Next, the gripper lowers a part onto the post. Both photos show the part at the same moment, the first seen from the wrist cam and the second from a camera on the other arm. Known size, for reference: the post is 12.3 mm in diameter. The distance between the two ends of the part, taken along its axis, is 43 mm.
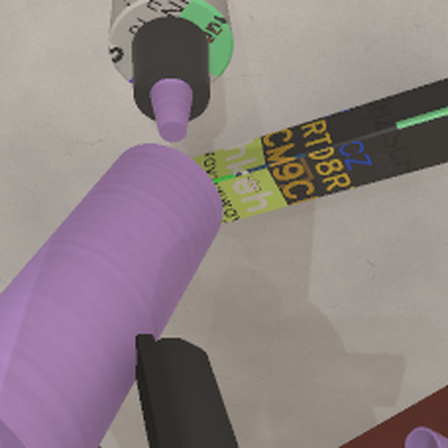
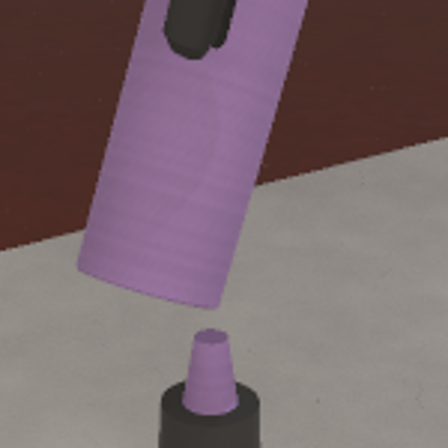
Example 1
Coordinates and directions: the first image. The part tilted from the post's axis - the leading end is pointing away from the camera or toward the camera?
away
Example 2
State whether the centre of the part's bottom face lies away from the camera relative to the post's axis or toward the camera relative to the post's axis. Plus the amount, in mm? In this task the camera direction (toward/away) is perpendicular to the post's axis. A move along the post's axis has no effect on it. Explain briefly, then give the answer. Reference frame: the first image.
The first image: leading end at (166, 195), post at (172, 132)
The second image: leading end at (147, 288), post at (211, 336)
Let g be the gap along the axis, d the offset away from the first image's camera, and s the offset to the right in the first image
s ≈ -1.1 mm
In the first image it looks 8.5 mm out along the axis: 0.66 g + 0.75 d + 0.01 s = 8.5
In the second image it looks -7.0 mm across the axis (right is positive): -0.96 d - 0.29 s = -7.0
Solving: g = 4.2 mm, d = 7.6 mm
=> away, 7.6 mm
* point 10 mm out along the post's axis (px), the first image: (174, 186)
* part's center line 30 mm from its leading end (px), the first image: (53, 355)
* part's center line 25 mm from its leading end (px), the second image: (211, 57)
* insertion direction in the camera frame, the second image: [-0.01, 0.85, 0.53]
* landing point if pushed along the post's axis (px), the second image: (147, 322)
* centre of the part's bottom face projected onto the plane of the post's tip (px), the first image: (165, 173)
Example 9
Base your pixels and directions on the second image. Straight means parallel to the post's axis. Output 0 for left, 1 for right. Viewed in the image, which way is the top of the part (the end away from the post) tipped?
1
